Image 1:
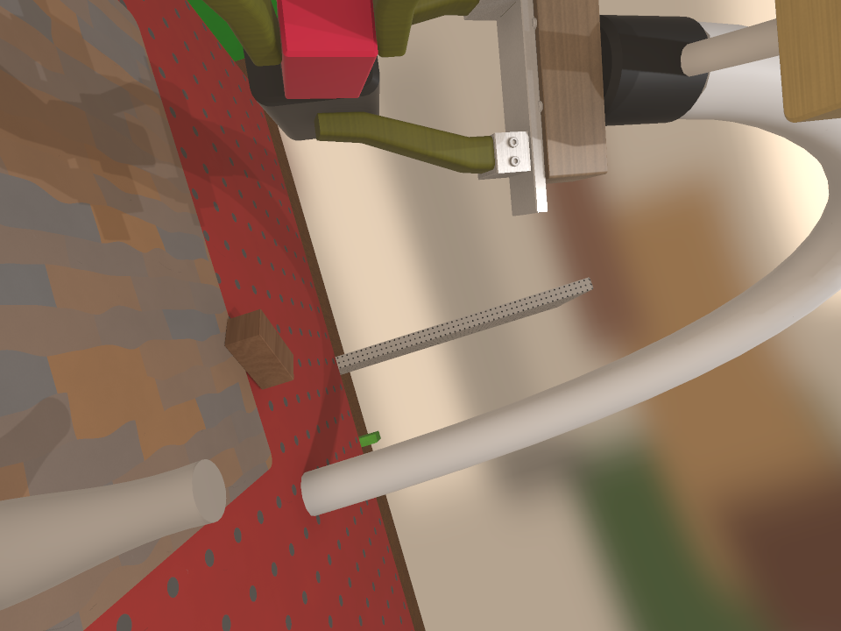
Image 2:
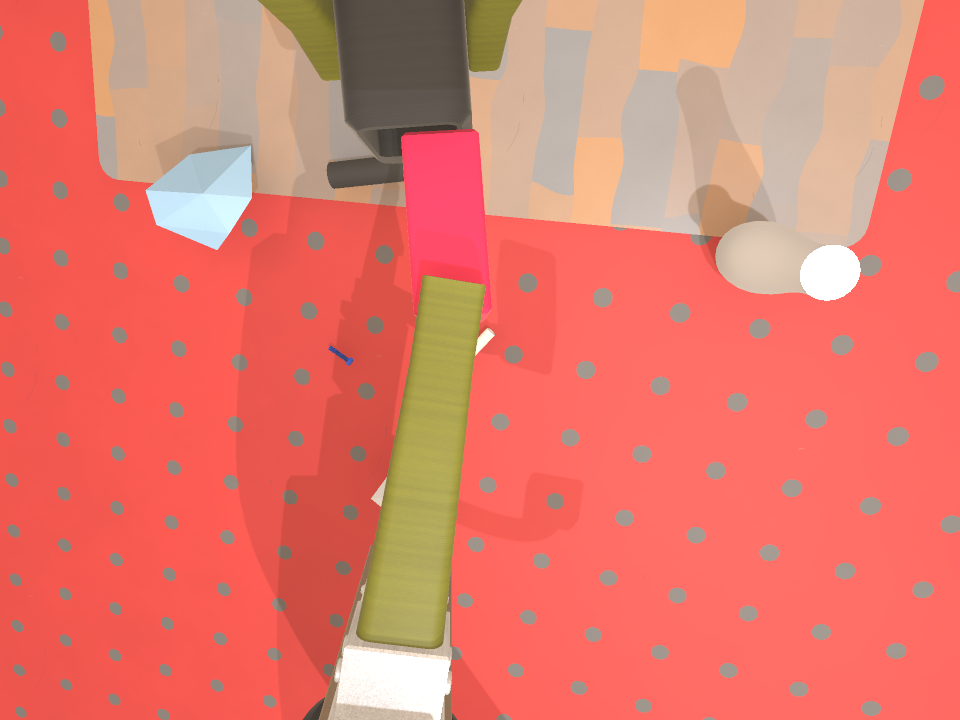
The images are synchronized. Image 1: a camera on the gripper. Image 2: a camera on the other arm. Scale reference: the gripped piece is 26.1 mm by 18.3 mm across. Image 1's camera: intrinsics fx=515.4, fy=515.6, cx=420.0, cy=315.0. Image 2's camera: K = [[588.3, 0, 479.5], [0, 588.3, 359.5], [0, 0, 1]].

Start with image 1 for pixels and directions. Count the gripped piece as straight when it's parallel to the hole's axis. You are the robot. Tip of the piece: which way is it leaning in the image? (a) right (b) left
b

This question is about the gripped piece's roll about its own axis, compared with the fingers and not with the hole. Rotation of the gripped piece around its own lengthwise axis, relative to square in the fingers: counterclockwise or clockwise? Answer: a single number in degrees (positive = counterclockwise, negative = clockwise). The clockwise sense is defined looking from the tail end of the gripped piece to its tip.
-0.6

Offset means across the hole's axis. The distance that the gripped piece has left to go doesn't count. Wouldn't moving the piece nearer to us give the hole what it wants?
No

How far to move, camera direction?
6 mm away from the camera.

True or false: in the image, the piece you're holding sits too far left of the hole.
True

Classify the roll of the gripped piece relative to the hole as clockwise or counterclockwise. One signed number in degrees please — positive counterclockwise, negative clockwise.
-2.9

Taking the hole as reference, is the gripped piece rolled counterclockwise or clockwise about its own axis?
Clockwise
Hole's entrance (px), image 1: [321, 55]
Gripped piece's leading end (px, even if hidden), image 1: [320, 72]
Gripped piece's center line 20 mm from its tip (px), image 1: [323, 51]
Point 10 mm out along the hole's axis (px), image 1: [318, 44]
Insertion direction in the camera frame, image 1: [-0.08, -0.15, 0.99]
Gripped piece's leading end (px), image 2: [440, 150]
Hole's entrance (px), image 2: [415, 142]
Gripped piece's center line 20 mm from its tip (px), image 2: [446, 227]
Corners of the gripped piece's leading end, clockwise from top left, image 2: [405, 132], [473, 128], [470, 164], [412, 168]
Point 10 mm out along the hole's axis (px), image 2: [418, 183]
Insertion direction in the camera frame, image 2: [-0.07, -0.99, -0.14]
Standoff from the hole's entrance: 2 mm
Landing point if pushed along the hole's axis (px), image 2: [440, 141]
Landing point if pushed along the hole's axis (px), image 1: [320, 74]
